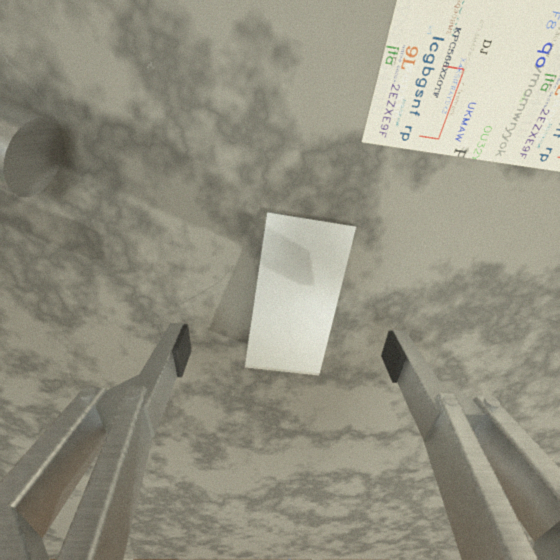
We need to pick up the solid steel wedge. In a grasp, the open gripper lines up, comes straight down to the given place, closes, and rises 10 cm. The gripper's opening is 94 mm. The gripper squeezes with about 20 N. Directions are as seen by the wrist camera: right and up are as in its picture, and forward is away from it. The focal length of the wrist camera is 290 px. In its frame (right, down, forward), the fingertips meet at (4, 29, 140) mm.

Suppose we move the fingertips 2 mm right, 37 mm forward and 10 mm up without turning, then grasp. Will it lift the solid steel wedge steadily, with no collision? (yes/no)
yes

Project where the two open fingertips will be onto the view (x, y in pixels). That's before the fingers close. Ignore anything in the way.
(213, 309) and (366, 314)

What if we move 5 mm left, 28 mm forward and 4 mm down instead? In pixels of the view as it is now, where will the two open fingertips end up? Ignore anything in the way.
(196, 334) and (358, 339)

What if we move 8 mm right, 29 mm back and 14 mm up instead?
(187, 314) and (430, 322)
